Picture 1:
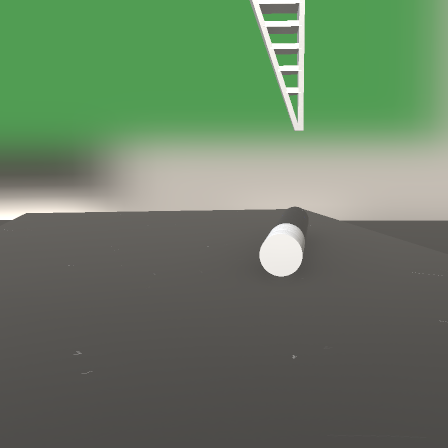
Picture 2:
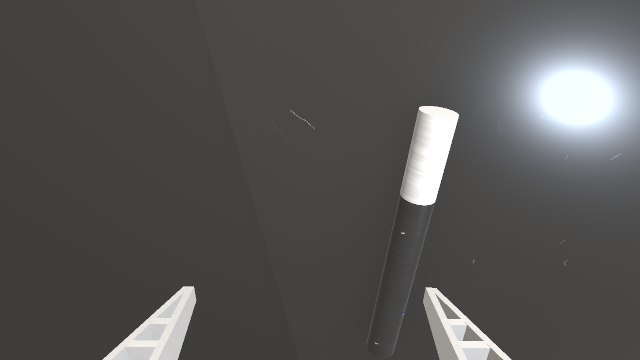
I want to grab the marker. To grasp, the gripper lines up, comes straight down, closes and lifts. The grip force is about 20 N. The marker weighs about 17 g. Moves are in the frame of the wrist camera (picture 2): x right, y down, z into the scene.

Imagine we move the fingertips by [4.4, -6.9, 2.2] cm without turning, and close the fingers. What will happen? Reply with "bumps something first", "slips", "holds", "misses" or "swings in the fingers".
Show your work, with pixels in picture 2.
Open fingertips: [318, 111] and [514, 114]
Their height above the table: 0.6 cm
Way in: clear.
The fingers overlap it by 1.0 cm from their tips.
Width at the pads: 1.6 cm
Once gripped, the pads press on it head-on.
Weight: about 17 g
Center of mass: [404, 248], 6.8 cm horizontally from the middle of where it's gripped
The pads can hold that.
Answer: holds
